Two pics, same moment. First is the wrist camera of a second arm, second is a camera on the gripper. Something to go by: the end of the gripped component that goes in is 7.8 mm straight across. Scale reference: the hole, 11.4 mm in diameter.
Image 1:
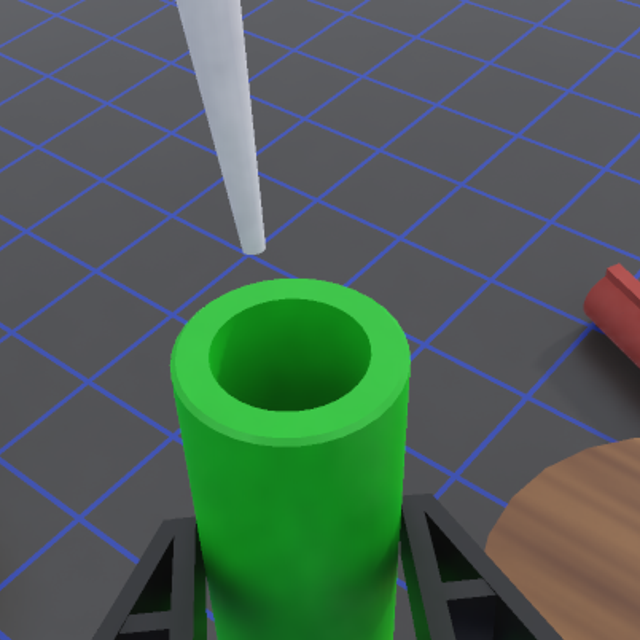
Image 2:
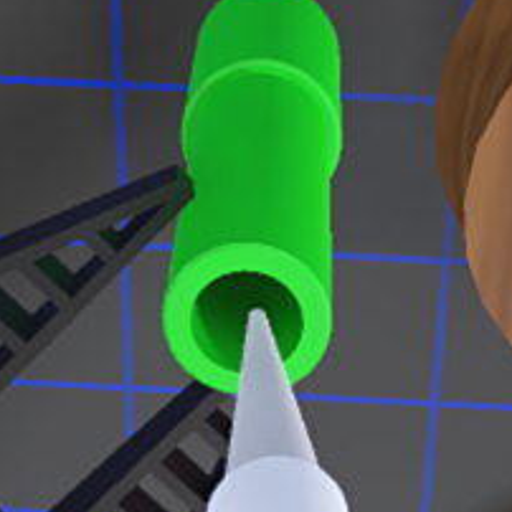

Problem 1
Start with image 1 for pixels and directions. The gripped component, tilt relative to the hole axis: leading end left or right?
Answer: Right

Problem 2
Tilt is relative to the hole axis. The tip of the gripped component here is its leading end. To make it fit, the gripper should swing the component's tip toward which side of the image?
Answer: Left

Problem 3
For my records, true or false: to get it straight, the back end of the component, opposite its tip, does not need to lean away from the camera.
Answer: True

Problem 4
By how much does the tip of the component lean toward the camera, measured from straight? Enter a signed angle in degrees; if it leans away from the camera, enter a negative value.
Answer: 10°

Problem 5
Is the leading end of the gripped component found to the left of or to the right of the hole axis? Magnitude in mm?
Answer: Left, 2 mm

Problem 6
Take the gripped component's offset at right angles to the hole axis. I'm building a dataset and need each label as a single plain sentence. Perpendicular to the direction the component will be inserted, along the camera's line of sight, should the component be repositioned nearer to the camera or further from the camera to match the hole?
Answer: It should be repositioned nearer to the camera.

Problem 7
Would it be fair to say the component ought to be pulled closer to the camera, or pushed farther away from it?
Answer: pulled

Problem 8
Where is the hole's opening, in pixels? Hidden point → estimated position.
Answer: [289, 352]

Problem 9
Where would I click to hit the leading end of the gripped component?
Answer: [254, 249]

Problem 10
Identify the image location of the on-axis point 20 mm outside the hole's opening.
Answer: [275, 92]

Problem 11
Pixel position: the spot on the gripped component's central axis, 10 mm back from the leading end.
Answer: [227, 106]

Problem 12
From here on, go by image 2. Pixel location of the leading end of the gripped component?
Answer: [257, 317]

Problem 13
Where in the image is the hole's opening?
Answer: [246, 323]

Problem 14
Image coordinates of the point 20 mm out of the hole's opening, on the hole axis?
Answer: [238, 423]

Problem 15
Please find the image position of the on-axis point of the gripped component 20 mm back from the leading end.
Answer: [263, 384]

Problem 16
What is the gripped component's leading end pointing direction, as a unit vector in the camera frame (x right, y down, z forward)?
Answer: [-0.06, -0.43, 0.90]

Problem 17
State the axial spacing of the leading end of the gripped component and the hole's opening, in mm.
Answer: 6 mm

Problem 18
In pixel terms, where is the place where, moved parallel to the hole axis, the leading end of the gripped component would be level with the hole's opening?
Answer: [259, 287]

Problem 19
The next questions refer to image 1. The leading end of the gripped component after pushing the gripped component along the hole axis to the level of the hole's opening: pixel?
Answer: [260, 320]
